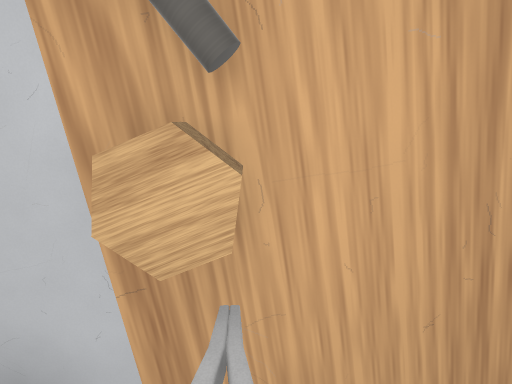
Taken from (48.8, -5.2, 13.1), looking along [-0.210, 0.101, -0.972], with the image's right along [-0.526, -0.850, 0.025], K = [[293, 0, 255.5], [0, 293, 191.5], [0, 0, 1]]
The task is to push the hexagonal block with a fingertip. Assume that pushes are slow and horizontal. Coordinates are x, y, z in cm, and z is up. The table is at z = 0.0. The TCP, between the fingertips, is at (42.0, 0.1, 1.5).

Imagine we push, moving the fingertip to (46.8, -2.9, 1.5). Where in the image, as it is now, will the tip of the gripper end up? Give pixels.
(226, 194)

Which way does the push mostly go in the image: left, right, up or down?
up

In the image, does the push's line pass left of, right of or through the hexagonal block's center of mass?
Right of it

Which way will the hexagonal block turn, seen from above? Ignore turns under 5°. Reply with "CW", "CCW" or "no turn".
CCW
